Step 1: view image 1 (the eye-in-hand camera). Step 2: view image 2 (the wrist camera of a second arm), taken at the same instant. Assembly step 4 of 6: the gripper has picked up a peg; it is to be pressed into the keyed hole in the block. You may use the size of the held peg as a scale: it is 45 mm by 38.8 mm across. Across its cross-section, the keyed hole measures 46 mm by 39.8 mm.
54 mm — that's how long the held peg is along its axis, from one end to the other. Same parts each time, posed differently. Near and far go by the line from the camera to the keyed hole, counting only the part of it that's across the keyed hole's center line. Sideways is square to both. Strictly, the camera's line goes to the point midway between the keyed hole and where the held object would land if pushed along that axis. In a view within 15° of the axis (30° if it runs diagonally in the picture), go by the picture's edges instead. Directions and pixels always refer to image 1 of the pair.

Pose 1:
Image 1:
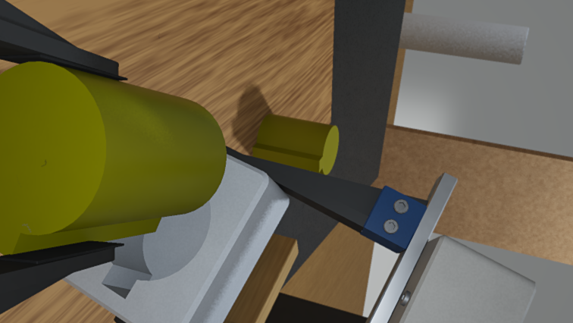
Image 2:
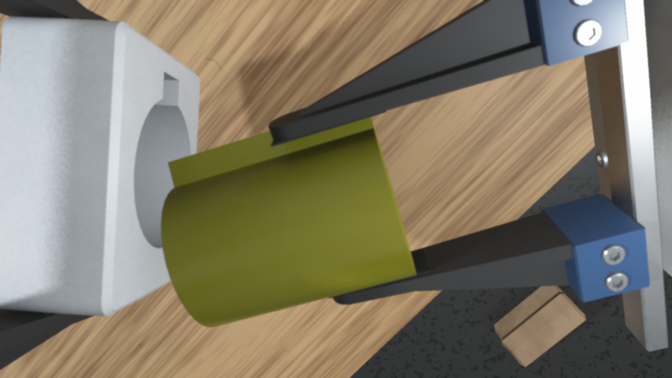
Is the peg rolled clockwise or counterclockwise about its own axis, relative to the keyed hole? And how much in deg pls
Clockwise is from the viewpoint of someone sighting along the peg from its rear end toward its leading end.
3° clockwise
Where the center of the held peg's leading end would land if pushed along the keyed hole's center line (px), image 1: (187, 166)
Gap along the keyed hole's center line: 1.00 cm

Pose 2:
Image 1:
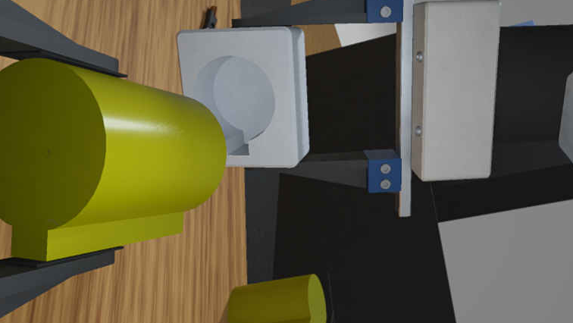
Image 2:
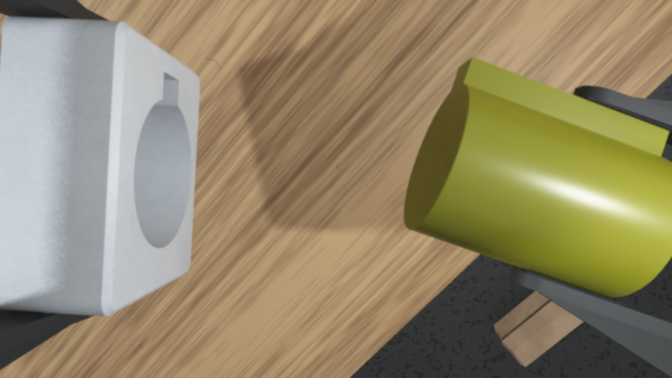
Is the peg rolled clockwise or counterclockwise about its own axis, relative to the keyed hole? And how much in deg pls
2° clockwise
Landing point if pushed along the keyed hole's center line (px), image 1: (244, 117)
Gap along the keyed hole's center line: 6.99 cm

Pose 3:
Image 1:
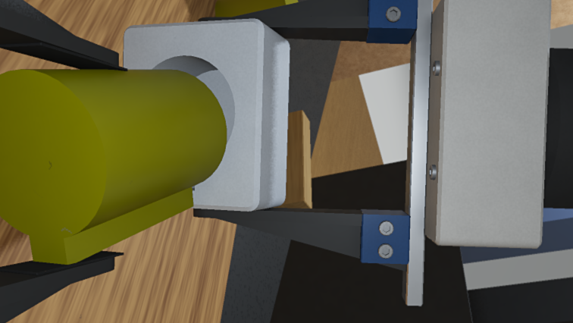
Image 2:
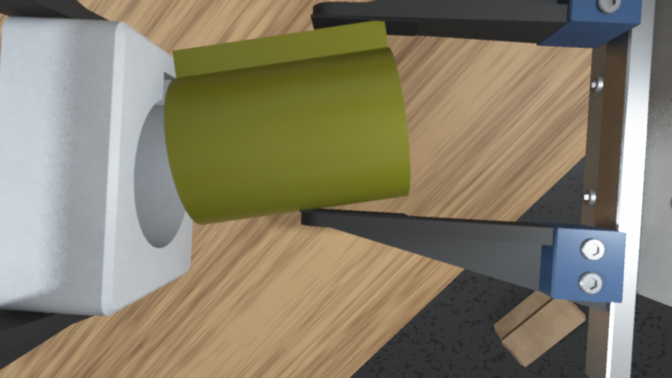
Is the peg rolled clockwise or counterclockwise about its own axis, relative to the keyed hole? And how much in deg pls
0°
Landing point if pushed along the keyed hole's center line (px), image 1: (185, 131)
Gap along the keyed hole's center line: 0.72 cm

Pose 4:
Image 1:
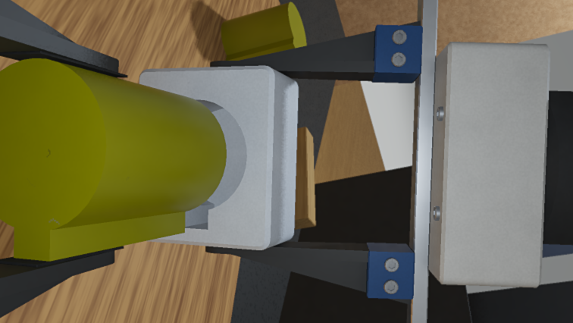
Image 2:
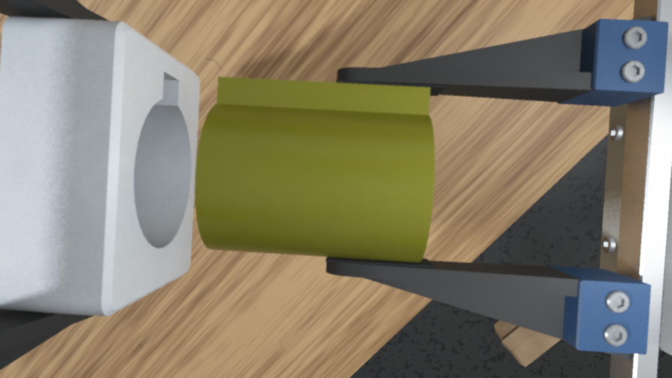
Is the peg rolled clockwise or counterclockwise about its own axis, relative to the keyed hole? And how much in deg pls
0°
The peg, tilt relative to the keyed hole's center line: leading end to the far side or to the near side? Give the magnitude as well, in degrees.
0°
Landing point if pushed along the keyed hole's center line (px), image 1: (195, 155)
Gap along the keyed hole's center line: 1.39 cm
